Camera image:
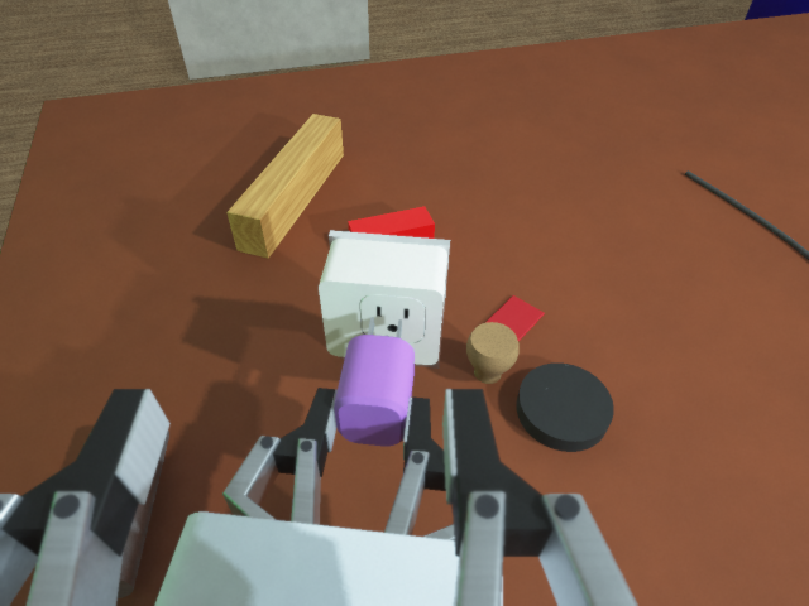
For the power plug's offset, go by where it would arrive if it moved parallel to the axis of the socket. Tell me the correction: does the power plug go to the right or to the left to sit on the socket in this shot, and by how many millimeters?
To the right, 1.9 millimeters

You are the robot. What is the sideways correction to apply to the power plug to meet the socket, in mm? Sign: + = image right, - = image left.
+1.9 mm

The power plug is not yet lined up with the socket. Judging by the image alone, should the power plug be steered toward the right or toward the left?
Toward the right
